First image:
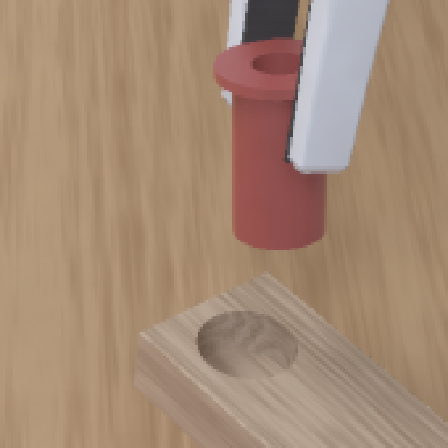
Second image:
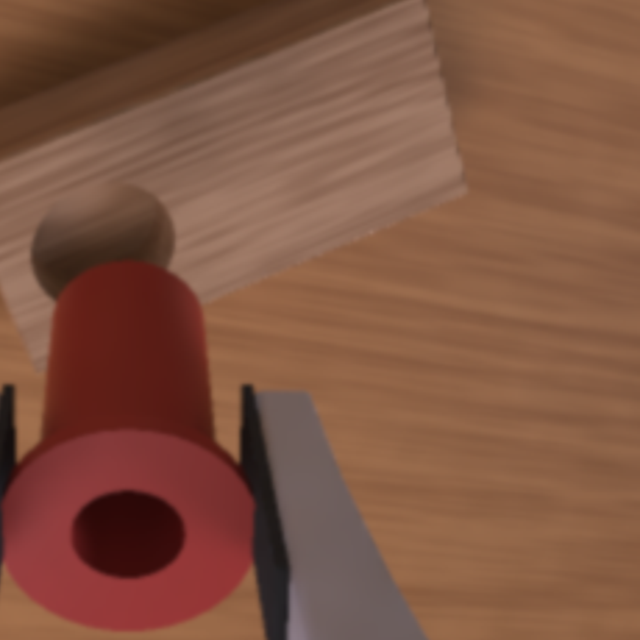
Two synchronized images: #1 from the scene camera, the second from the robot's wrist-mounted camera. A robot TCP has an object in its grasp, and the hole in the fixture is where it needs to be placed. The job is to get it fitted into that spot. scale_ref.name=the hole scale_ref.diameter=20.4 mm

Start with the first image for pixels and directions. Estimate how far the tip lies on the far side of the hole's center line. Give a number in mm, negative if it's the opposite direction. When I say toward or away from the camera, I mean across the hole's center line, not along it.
4.6
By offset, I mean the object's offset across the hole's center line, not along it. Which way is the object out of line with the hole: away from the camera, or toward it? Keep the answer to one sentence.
It is out of line away from the camera.
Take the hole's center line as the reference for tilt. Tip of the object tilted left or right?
Right
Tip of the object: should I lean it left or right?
Left.
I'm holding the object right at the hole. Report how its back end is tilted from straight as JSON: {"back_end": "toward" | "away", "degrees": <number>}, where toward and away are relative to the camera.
{"back_end": "away", "degrees": 11}
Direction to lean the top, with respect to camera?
Toward the camera.
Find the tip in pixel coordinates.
(279, 229)
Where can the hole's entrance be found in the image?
(247, 344)
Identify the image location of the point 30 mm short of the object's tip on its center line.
(280, 74)
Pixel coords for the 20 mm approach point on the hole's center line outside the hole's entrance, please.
(258, 264)
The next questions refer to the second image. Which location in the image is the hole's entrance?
(104, 248)
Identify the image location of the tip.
(128, 326)
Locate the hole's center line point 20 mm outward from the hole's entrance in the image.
(139, 331)
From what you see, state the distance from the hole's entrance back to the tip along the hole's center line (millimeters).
25.3 mm
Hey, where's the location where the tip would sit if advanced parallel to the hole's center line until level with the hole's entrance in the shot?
(84, 221)
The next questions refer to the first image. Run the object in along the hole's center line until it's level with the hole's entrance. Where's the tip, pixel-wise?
(263, 331)
